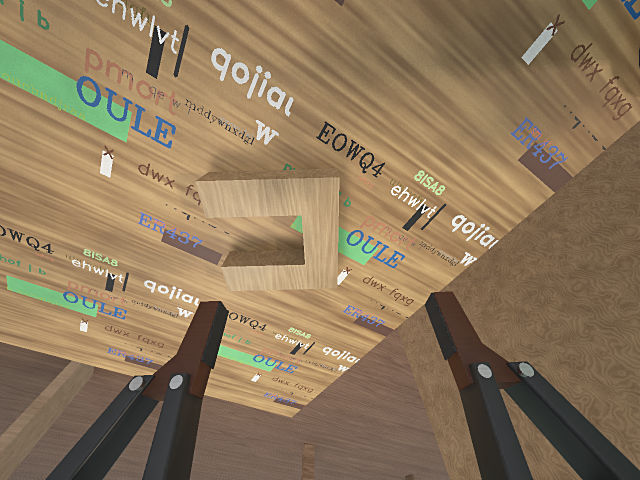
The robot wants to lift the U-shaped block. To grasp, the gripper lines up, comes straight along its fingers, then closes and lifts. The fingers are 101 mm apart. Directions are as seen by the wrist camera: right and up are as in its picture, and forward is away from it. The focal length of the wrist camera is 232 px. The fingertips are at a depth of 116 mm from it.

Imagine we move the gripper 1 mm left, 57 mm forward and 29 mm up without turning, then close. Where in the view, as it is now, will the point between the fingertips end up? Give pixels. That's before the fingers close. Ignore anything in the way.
(322, 243)

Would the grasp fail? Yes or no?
No
